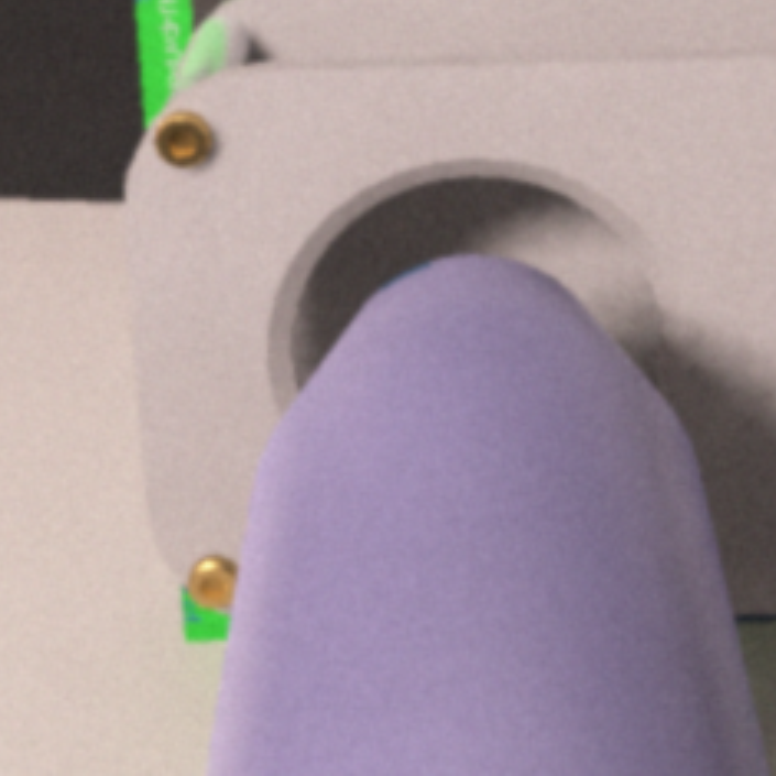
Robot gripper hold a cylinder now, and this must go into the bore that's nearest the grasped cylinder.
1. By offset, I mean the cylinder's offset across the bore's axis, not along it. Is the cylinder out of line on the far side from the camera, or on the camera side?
On the camera side, 4.6 mm.
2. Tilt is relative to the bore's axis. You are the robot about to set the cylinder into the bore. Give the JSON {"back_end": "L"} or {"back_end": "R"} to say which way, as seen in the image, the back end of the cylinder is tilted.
{"back_end": "R"}
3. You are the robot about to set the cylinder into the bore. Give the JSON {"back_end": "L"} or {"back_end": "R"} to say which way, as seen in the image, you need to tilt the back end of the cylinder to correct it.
{"back_end": "L"}
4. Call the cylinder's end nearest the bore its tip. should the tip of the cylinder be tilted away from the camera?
yes
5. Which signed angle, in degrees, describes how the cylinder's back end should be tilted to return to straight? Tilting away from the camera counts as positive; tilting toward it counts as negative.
-2°
